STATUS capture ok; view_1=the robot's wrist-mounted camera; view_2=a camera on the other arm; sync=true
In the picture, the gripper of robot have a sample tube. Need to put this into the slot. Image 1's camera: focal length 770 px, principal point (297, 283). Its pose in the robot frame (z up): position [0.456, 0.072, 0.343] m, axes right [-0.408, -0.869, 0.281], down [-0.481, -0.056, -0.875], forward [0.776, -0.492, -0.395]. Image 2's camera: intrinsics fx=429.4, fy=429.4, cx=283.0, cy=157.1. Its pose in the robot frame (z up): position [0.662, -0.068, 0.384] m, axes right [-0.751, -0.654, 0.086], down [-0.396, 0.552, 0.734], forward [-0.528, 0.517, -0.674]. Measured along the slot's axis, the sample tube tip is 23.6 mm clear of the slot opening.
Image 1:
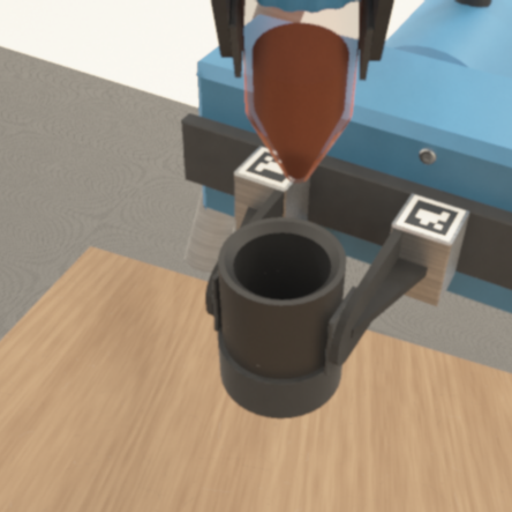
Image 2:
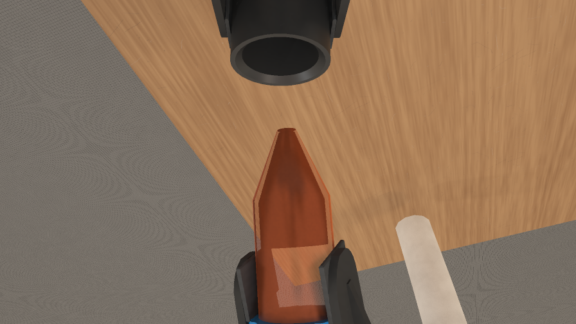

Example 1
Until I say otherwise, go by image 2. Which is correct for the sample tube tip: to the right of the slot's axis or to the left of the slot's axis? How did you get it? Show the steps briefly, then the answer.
Leading end at (286, 130), slot at (280, 62)
Gap along the axis ≈ 23.6 mm
Pushed straight in, it lands at (286, 57)
Its miss has a component of 6.0 px right
Scale that way ≈ 3.28 px/mm
Offset = 6.0 / 3.28 = 1.8 mm
Answer: right
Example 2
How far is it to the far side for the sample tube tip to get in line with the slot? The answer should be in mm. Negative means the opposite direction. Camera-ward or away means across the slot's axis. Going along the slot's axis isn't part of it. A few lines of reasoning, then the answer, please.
Image 2: leading end at (286, 130), slot at (280, 62)
Image 1: leading end at (297, 174), slot at (282, 258)
Let g be the gap along the axis, d the offset away from image 2's camera, and s the offset to the right in image 2
s ≈ 1.8 mm
In image 2 it looks 18.7 mm out along the axis: 0.86 g + 0.5 d = 18.7
In image 1 it looks 18.7 mm out along the axis: 0.73 g - 0.61 d - 0.3 s = 18.7
Solving: g = 23.6 mm, d = -3.3 mm
Answer: 3.3
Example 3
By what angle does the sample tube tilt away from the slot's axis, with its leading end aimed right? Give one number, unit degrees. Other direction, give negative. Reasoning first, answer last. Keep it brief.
Leading end at (286, 130)
50 mm back along its center line: (299, 313)
If it were straight, that would be at (286, 317)
The difference has a component of 13.5 px right
At about 3.89 px/mm, that's 13.5 / 3.89 = 3.5 mm
Its rear end leans asin(3.5 / 50) = 4° that way, so its leading end points left
Answer: -4
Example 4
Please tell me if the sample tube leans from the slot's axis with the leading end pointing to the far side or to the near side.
near side
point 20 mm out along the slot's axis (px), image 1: (283, 192)
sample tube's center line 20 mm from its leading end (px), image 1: (299, 104)
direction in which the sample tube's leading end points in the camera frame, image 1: [-0.02, 0.59, 0.81]
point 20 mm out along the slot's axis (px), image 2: (280, 122)
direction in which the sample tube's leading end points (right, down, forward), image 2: [-0.07, -0.98, 0.16]
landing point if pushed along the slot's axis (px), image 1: (295, 253)
